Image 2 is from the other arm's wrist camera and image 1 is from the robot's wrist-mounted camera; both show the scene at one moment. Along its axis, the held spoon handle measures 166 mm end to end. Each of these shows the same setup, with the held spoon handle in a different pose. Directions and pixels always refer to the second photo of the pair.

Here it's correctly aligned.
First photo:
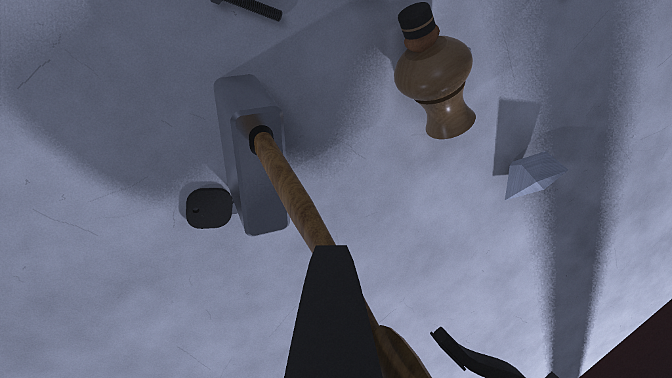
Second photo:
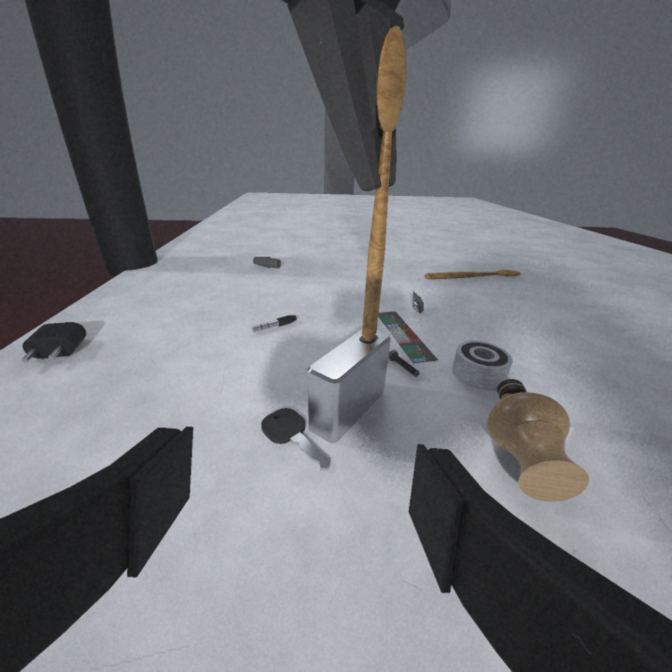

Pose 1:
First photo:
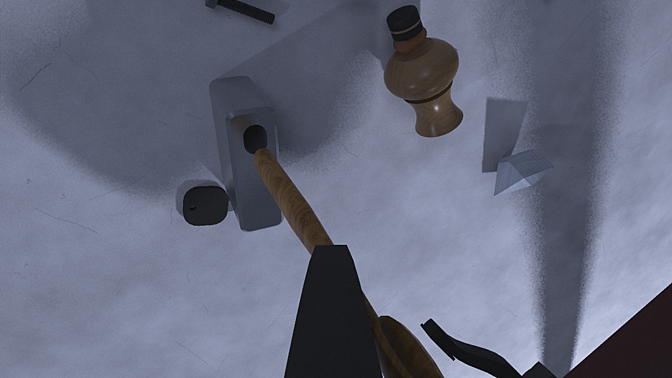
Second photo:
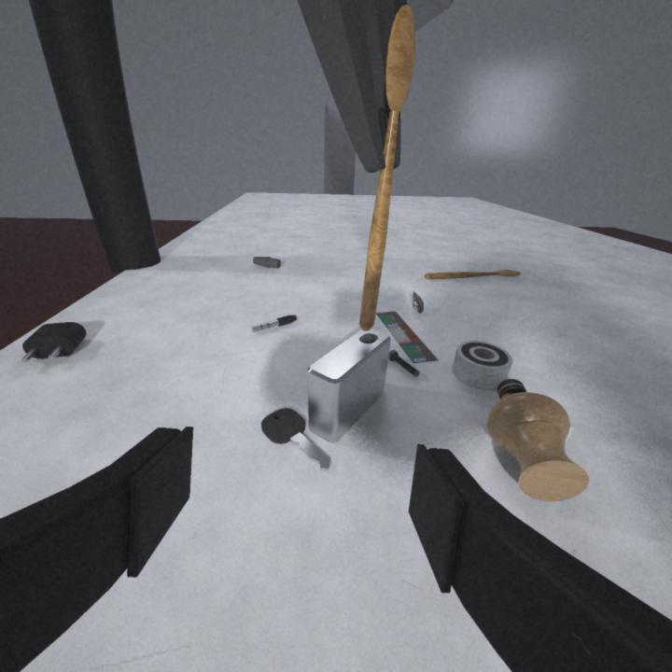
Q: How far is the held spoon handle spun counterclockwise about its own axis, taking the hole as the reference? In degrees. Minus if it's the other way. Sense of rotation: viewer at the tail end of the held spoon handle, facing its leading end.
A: 0
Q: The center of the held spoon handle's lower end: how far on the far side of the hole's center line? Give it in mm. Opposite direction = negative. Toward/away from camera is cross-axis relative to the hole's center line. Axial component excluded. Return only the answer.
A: -4.5
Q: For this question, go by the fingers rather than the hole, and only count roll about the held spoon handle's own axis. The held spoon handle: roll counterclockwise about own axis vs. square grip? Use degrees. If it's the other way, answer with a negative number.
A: 0
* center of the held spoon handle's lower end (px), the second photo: (366, 329)
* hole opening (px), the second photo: (368, 338)

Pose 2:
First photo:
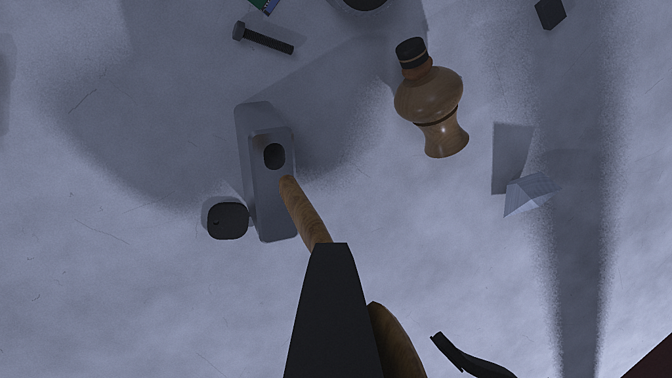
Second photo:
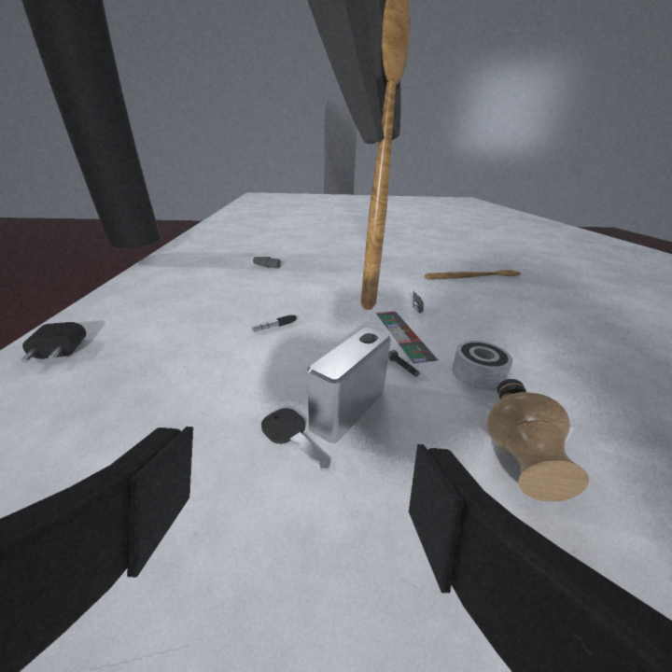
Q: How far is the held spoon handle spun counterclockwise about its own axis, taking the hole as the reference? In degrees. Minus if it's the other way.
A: -1
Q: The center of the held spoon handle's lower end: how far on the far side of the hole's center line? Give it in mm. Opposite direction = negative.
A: -4.2
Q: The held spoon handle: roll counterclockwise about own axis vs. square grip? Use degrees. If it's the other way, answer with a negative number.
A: -1
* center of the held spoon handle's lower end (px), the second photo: (367, 308)
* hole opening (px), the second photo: (368, 338)

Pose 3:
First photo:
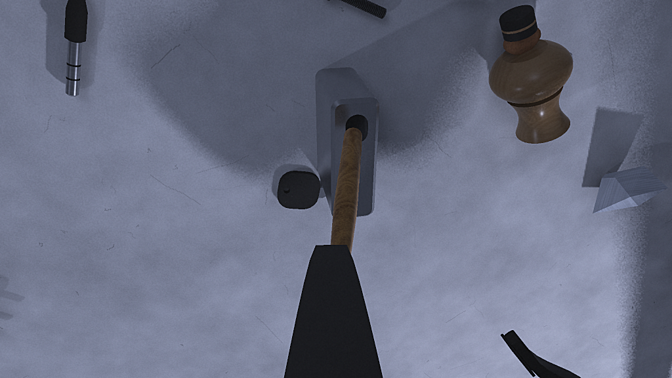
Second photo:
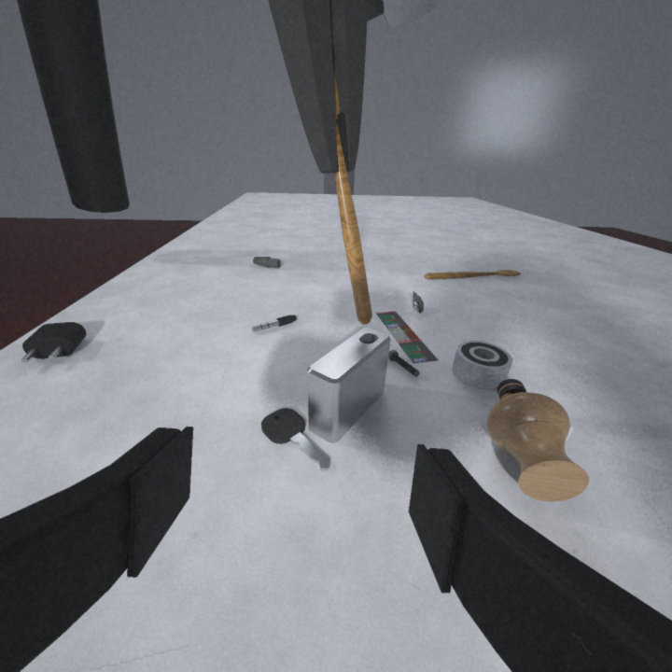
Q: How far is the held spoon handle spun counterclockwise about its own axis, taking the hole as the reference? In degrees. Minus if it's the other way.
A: 0
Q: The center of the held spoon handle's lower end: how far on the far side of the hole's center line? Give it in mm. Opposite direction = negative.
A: 3.3
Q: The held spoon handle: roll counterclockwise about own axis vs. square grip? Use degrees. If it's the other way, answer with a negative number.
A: 0
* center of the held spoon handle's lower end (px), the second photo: (365, 322)
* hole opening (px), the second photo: (368, 338)

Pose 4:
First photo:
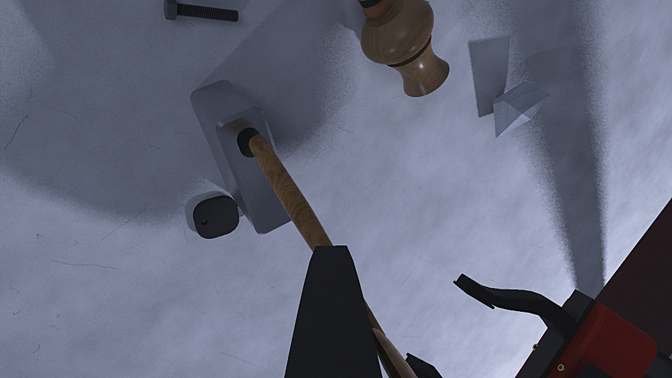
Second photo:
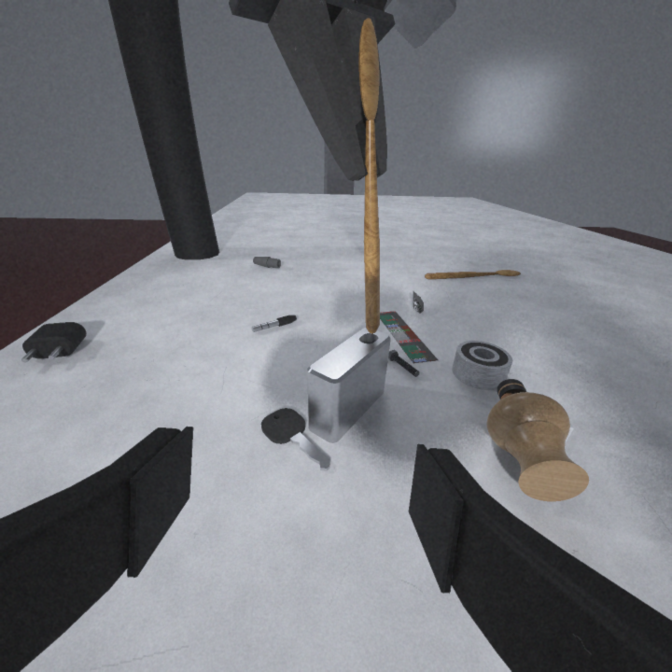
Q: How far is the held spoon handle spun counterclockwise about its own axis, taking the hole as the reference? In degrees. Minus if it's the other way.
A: 13
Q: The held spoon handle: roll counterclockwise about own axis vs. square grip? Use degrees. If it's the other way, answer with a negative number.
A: 25
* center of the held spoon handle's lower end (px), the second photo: (372, 331)
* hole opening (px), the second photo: (368, 338)
